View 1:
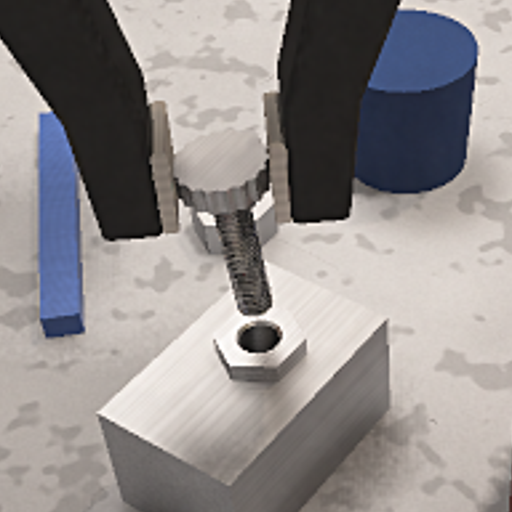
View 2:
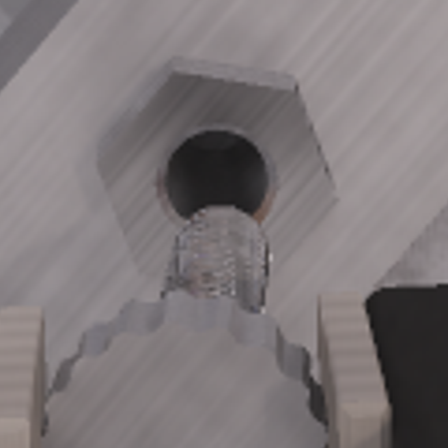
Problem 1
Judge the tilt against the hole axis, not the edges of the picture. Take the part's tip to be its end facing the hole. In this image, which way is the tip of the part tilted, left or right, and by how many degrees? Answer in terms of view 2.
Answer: Right, 4 degrees
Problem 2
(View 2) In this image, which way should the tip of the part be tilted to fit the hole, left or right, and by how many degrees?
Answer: Left, 4 degrees
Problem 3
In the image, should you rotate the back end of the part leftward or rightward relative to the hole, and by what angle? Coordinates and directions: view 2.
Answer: Rightward, 4°
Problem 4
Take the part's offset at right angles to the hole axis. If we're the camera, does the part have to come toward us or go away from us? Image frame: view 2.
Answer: toward us
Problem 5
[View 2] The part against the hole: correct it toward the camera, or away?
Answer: toward the camera
